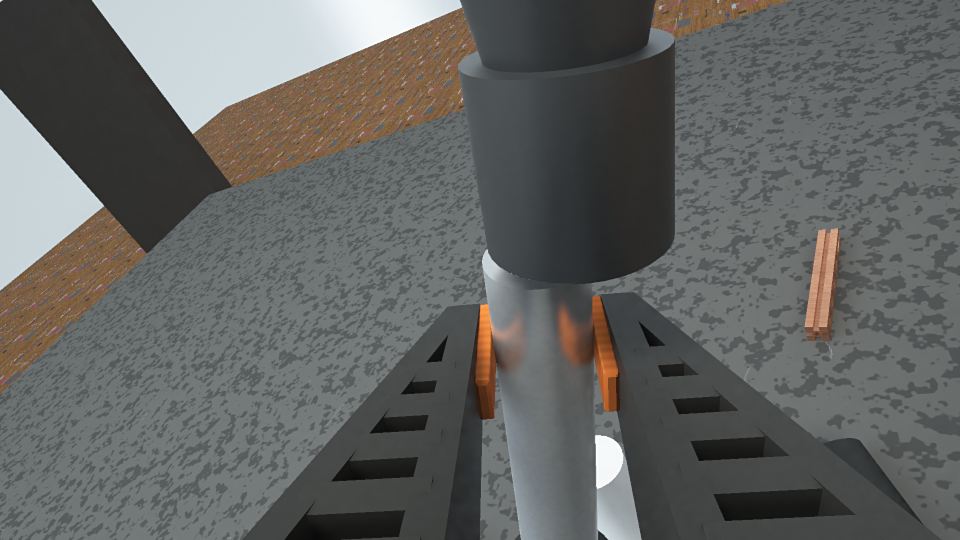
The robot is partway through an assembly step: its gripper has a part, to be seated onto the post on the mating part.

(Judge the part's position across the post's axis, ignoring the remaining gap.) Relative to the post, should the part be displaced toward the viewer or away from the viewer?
Away from the viewer

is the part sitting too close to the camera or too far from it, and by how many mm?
too close to the camera, 2 mm

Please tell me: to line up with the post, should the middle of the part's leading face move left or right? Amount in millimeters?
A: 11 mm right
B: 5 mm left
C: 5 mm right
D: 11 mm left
B

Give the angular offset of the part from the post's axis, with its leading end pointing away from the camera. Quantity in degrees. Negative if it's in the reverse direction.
-5

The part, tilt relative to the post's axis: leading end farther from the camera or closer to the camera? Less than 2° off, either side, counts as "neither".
Closer
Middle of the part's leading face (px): (579,237)
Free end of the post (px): (536,256)
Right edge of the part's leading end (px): (673,228)
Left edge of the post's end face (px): (482,260)
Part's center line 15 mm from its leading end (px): (566,89)
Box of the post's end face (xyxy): [482, 228, 591, 289]
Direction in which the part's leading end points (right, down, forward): [0.15, 0.86, 0.49]
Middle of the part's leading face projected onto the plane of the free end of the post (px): (579,263)
